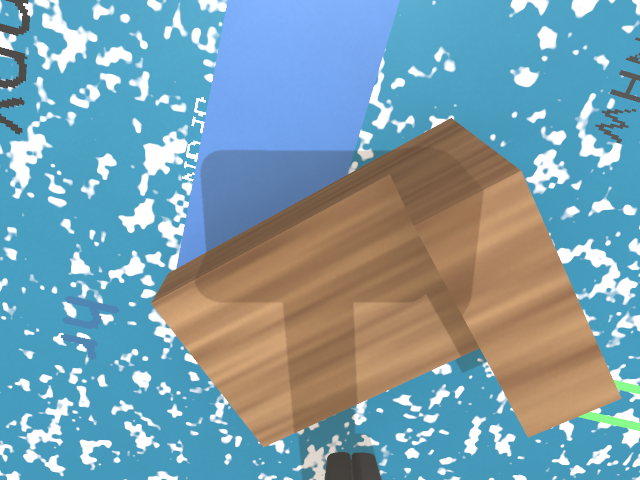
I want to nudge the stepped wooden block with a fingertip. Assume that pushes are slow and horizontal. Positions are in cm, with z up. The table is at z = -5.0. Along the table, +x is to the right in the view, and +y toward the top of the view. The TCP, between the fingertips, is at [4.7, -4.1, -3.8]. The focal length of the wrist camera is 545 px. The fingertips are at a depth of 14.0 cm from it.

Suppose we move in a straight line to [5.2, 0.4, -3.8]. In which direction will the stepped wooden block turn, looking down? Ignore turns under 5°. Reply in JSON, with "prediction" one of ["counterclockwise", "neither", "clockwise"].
{"prediction": "clockwise"}
